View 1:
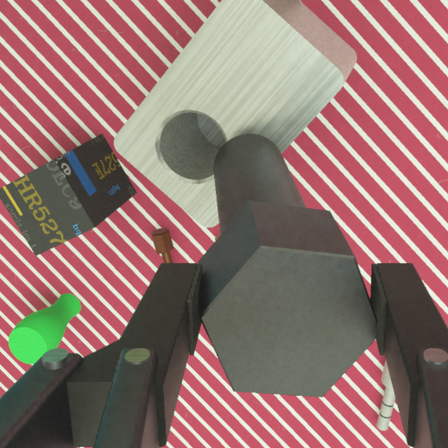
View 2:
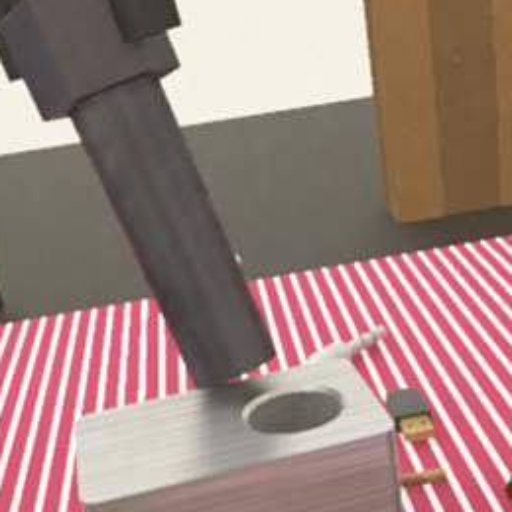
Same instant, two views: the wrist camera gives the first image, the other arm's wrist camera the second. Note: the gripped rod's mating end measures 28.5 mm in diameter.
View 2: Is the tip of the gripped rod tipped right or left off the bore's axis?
Right
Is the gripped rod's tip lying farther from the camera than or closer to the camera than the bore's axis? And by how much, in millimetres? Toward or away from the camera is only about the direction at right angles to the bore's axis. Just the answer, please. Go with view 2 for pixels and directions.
21.5 mm farther
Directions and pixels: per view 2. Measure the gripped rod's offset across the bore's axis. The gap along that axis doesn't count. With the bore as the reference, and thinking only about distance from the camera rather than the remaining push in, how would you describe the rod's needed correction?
Closer to the camera
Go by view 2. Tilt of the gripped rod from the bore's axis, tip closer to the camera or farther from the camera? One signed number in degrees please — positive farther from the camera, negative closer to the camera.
-14
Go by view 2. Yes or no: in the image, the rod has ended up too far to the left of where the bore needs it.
Yes
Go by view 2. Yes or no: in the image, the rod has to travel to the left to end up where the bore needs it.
No
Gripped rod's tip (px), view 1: [249, 168]
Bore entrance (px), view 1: [191, 147]
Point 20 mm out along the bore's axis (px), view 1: [174, 161]
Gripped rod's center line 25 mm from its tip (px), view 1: [255, 189]
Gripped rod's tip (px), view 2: [236, 369]
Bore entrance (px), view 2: [294, 408]
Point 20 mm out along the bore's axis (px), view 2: [283, 347]
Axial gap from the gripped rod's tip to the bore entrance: 6.3 mm
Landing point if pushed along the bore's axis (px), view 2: [239, 387]
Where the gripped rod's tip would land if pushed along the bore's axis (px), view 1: [252, 163]
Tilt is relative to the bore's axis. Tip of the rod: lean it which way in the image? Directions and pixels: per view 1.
Right
